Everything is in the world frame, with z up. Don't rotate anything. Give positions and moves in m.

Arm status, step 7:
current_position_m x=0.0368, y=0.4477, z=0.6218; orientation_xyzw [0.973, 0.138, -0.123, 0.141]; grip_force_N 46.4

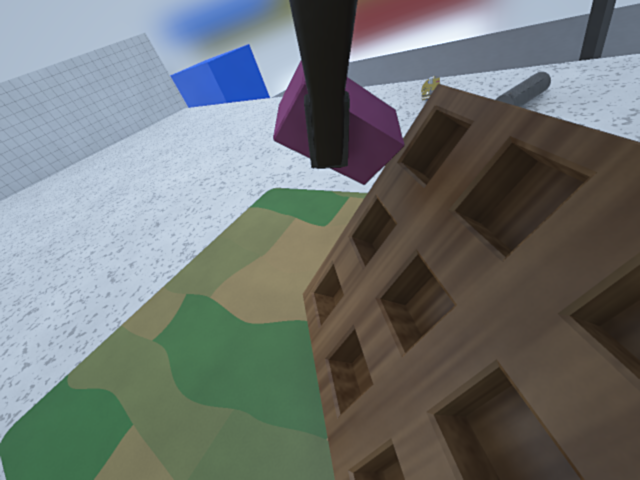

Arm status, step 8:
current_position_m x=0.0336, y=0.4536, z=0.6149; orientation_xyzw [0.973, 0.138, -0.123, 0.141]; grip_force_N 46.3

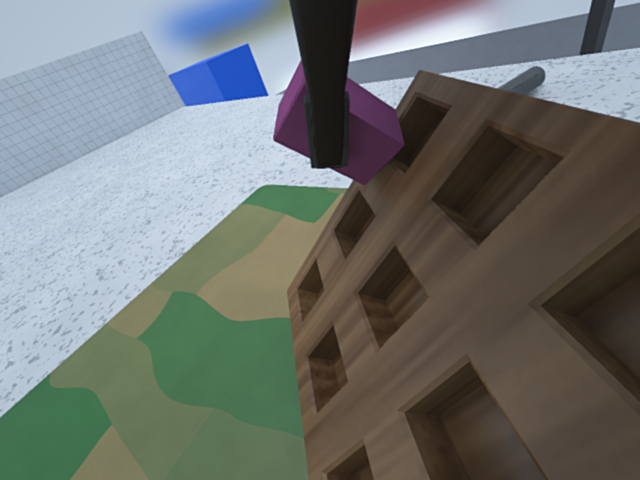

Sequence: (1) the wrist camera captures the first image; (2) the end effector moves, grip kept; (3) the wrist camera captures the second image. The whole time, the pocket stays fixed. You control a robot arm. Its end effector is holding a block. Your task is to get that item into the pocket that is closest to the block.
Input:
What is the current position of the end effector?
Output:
x=0.0336, y=0.4536, z=0.6149

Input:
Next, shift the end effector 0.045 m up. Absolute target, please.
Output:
x=0.0336, y=0.4536, z=0.6599

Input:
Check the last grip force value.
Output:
46.3 N

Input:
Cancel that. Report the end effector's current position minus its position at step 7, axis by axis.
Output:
x=-0.0032, y=0.0059, z=-0.0069
